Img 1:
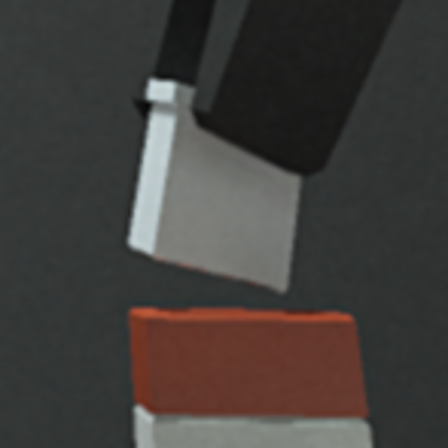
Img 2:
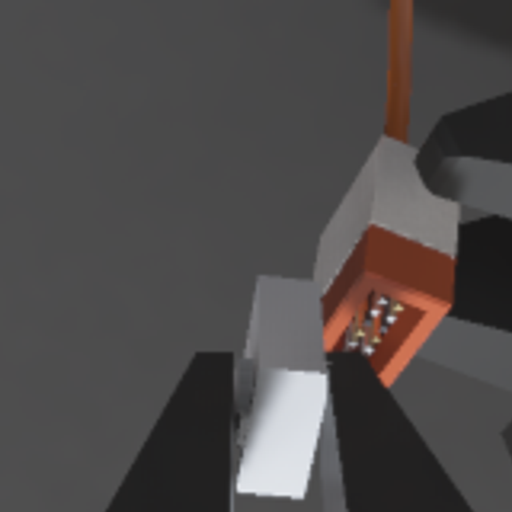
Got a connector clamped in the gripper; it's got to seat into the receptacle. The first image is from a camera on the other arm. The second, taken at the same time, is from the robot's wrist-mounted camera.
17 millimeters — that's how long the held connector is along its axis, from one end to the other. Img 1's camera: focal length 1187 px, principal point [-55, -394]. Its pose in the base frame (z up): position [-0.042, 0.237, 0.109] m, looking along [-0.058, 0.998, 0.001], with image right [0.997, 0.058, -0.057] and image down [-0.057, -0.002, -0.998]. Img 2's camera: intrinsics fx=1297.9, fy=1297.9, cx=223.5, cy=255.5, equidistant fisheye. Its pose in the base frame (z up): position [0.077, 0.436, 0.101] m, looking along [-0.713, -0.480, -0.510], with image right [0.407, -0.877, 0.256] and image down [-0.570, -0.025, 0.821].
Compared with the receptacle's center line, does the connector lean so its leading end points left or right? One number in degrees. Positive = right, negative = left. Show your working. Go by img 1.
Leading end at [205, 270]
10 mm back along its center line: [221, 168]
If it were straight, that would be at [197, 165]
The difference has a component of 23.6 px right
At about 9.43 px/mm, that's 23.6 / 9.43 = 2.5 mm
Its tail end leans asin(2.5 / 10) = 14° that way, so its leading end points left
So: -14
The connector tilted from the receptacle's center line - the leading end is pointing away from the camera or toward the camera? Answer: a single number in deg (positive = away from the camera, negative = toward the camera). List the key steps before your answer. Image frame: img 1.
If it were straight, the connector would be seen about 89° from end-on
It's seen about 87° from end-on
Its tail end leans 89 - 87 = 2° toward the camera, so its leading end points away from the camera
So: 2
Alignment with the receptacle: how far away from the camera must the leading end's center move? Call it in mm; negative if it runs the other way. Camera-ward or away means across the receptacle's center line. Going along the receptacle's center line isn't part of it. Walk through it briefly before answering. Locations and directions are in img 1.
Img 1: leading end at [205, 270], receptacle at [237, 311]
Img 2: leading end at [277, 332], receptacle at [370, 341]
Let g be the gap along the axis, d the offset away from img 1's camera, and s the offset to the right in img 1
s ≈ -2.7 mm
In img 1 it looks 3.7 mm out along the axis: 1.0 g + 0.04 d = 3.7
In img 2 it looks -10.1 mm across the axis (right is positive): -0.86 d + 0.52 s = -10.1
Solving: g = 3.3 mm, d = 10.1 mm
So: -10.1
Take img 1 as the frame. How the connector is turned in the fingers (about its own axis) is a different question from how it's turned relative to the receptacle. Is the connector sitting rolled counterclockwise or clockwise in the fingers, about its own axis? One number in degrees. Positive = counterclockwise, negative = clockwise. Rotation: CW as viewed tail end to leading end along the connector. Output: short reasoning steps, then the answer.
Across its leading end, its midline runs from [139, 252] to [271, 287]
Square in the fingers, that would run from [144, 254] to [265, 285]
So it's rolled about 8° clockwise
So: -8
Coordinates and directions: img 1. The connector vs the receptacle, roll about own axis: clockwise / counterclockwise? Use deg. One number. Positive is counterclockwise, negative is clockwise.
14
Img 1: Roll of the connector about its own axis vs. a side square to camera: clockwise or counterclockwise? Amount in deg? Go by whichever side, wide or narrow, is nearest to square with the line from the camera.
26 degrees counterclockwise
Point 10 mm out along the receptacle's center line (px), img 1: [226, 195]
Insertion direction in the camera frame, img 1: [-0.01, 0.88, -0.48]
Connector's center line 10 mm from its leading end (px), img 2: [280, 391]
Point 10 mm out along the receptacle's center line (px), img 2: [360, 410]
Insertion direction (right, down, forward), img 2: [0.18, -0.69, 0.70]
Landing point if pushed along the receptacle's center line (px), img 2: [282, 311]
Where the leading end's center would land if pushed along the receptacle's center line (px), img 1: [208, 306]
